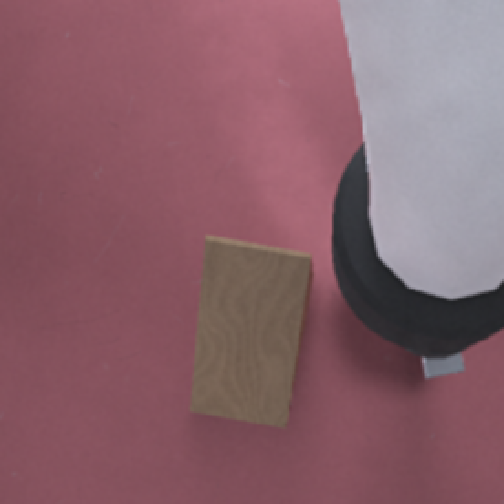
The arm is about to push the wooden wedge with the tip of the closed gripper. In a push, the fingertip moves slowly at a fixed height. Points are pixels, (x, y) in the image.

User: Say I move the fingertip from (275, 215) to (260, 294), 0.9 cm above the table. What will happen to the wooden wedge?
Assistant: It slides along with almost no turn.
